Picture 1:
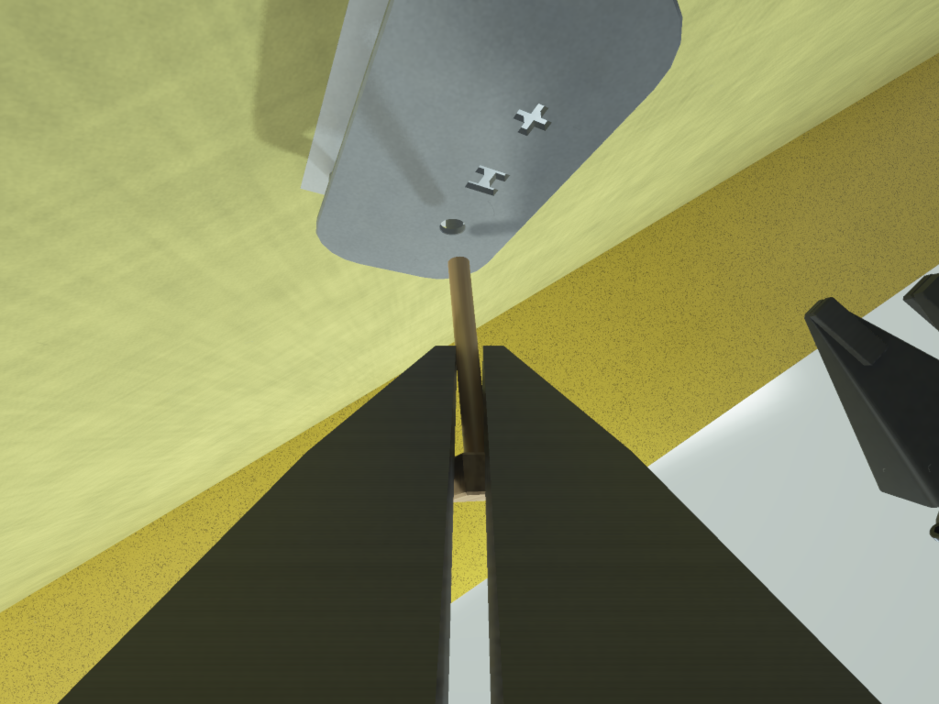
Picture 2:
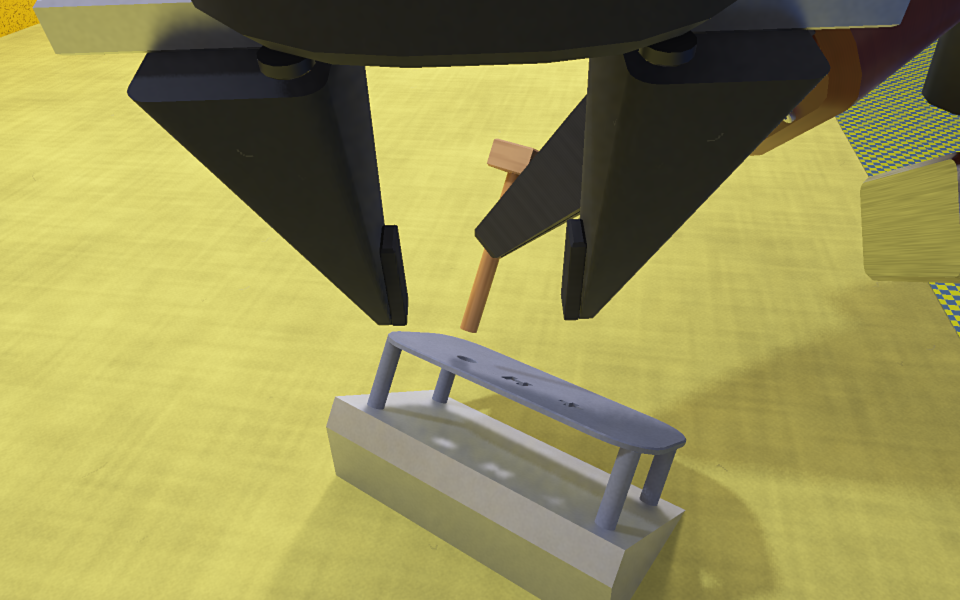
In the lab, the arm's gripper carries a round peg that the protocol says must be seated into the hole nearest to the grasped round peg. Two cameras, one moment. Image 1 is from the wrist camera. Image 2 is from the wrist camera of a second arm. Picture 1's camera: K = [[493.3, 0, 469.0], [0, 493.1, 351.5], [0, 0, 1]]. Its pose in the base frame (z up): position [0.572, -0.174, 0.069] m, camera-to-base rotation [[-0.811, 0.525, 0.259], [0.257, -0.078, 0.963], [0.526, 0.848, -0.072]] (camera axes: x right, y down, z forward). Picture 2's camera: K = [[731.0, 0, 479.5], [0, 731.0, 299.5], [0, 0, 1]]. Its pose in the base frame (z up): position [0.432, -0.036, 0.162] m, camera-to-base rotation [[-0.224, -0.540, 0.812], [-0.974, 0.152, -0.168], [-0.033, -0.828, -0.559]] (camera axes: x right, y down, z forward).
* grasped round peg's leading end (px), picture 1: (458, 262)
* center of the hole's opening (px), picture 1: (452, 227)
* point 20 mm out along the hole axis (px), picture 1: (454, 305)
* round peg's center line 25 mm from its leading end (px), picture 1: (468, 365)
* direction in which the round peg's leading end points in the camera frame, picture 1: [-0.09, -0.93, 0.37]
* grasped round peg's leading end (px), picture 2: (468, 330)
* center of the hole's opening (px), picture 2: (467, 359)
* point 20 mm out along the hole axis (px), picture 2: (488, 291)
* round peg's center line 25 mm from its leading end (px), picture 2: (495, 243)
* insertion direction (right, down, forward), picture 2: [-0.30, 0.95, 0.10]
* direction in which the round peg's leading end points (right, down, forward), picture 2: [-0.29, 0.94, 0.15]
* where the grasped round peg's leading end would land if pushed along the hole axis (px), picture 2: (459, 357)
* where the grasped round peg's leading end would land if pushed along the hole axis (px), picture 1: (457, 232)
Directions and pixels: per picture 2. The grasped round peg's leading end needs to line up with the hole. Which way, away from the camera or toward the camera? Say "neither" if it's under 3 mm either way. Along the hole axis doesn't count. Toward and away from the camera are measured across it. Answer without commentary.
neither
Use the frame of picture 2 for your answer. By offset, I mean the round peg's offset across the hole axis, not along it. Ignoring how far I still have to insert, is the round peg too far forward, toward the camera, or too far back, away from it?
It's too far forward.
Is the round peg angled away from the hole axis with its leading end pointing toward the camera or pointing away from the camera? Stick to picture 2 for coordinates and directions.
away
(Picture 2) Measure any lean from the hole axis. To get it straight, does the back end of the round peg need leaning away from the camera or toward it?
Away from the camera
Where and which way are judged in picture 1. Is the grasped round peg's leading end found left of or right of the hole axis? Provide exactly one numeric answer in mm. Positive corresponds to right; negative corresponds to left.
1
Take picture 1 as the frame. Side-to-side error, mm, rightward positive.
1 mm
